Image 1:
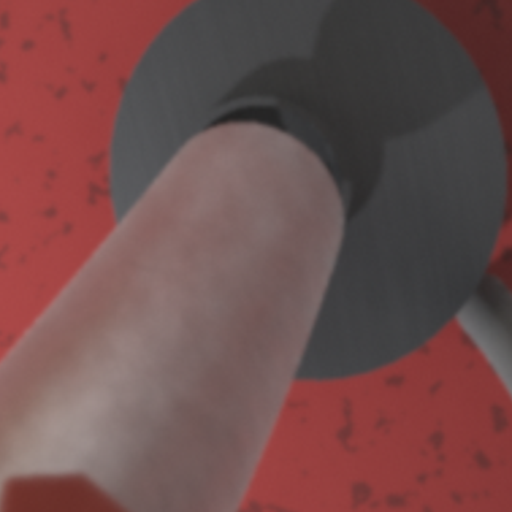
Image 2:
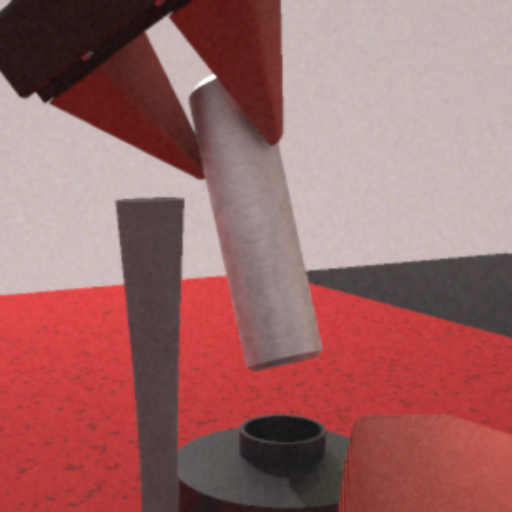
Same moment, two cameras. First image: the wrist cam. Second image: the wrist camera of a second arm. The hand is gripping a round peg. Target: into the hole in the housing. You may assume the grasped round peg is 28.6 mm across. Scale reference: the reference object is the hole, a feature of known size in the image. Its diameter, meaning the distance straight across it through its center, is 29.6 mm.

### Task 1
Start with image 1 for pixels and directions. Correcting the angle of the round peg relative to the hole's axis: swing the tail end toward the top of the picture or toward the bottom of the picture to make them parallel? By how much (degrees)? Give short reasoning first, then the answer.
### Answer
Tip at (254, 208)
50 mm back along its center line: (134, 411)
If it were straight, that would be at (245, 286)
The difference has a component of 152.2 px toward the bottom of the picture
At about 9.63 px/mm, that's 152.2 / 9.63 = 15.8 mm
Its tail end leans asin(15.8 / 50) = 18° that way, so its tip points toward the top of the picture
Answer: up, 18°
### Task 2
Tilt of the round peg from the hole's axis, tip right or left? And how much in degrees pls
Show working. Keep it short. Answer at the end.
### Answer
Tip at (254, 208)
50 mm back along its center line: (134, 411)
If it were straight, that would be at (245, 286)
The difference has a component of 95.1 px left
At about 9.84 px/mm, that's 95.1 / 9.84 = 9.7 mm
Its tail end leans asin(9.7 / 50) = 11° that way, so its tip points right
Answer: right, 11°
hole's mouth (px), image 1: (261, 188)
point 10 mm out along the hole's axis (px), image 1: (261, 195)
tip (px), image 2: (285, 364)
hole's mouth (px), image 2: (282, 428)
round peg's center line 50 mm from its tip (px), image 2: (256, 232)
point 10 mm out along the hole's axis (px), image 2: (283, 403)
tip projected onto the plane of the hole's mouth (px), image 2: (283, 427)
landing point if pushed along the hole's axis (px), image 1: (256, 187)
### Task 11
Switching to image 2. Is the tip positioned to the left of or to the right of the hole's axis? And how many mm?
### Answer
right, 0.3 mm
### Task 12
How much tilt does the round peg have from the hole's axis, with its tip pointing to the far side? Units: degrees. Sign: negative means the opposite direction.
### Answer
-17
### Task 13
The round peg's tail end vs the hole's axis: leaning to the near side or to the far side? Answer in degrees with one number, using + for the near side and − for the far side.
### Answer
-17
